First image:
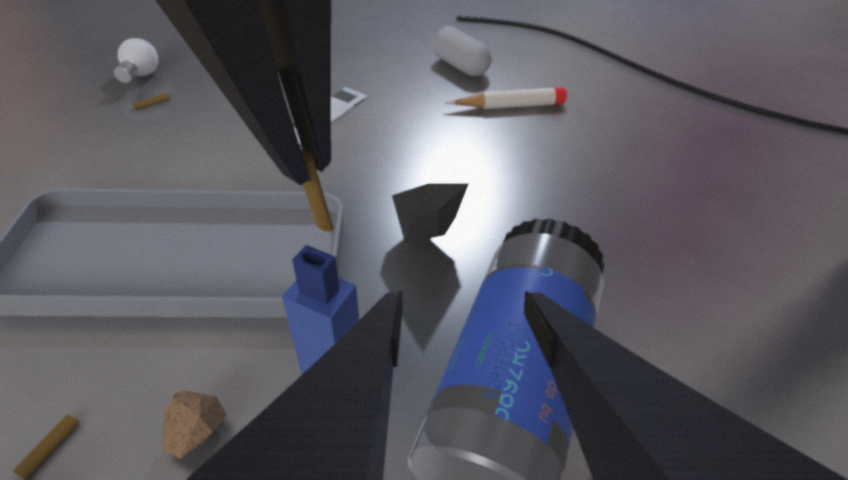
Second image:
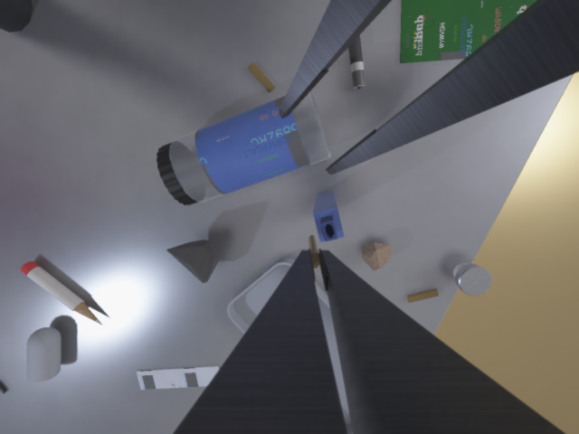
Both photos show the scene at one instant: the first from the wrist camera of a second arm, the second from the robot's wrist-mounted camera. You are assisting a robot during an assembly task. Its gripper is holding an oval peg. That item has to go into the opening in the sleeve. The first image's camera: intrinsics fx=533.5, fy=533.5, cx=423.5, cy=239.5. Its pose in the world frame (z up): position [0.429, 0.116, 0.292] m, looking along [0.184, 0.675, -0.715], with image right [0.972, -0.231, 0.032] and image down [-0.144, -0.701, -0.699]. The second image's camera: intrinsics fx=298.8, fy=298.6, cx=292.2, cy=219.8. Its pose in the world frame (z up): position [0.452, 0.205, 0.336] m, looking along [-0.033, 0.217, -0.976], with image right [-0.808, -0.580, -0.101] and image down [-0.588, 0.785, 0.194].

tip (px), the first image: (324, 225)
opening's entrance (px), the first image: (313, 257)
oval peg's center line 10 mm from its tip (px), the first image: (317, 203)
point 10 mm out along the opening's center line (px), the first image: (309, 235)
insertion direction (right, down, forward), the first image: [-0.03, 0.70, 0.71]
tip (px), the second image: (311, 241)
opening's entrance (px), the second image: (329, 231)
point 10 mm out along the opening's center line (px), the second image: (329, 235)
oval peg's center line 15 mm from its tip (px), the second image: (313, 250)
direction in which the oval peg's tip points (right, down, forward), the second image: [0.00, -0.26, 0.97]
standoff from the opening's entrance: 4.0 mm
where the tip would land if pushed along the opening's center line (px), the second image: (312, 239)
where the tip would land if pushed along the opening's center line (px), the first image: (325, 233)
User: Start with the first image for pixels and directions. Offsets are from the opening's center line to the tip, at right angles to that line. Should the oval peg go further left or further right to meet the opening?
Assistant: left
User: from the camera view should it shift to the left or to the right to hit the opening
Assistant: to the left
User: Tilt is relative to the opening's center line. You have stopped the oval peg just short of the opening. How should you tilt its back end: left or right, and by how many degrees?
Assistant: Right, 7°
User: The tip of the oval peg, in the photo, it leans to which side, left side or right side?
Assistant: right
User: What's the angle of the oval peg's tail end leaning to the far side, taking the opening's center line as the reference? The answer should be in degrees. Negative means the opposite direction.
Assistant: 0
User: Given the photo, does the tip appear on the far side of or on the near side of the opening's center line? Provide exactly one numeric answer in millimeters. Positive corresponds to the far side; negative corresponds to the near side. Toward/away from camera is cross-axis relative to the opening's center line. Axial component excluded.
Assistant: 10.1
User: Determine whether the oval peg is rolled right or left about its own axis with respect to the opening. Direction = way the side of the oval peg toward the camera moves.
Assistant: left
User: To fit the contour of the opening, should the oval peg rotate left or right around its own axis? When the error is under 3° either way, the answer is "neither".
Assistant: right
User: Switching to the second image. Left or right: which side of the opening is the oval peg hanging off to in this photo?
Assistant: left
